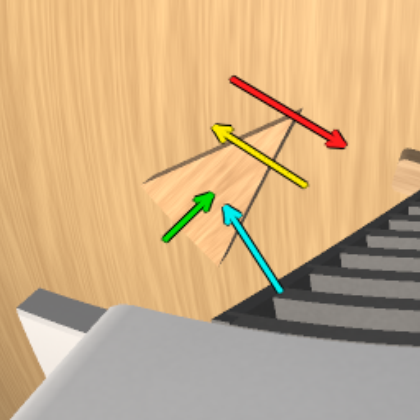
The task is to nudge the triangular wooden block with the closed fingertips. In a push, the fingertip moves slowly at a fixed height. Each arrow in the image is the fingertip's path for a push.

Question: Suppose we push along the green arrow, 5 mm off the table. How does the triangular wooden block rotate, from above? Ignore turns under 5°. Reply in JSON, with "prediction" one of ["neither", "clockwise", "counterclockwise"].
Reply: {"prediction": "neither"}
